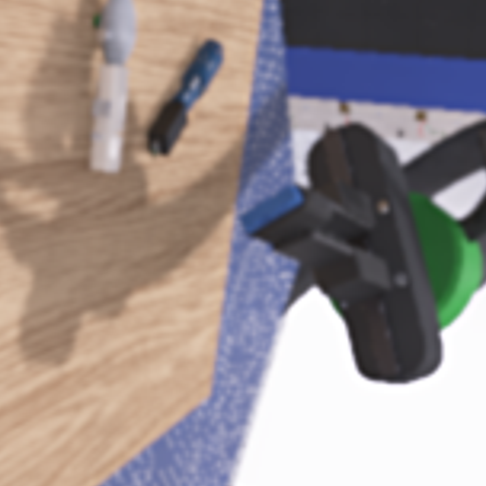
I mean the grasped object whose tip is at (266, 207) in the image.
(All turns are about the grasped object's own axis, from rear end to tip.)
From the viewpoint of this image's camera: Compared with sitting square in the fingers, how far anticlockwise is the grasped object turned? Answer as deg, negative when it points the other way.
8
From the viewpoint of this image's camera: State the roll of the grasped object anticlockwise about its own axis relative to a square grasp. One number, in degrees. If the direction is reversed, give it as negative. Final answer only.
8
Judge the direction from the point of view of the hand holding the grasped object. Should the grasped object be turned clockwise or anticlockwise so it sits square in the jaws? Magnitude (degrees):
8 degrees anticlockwise
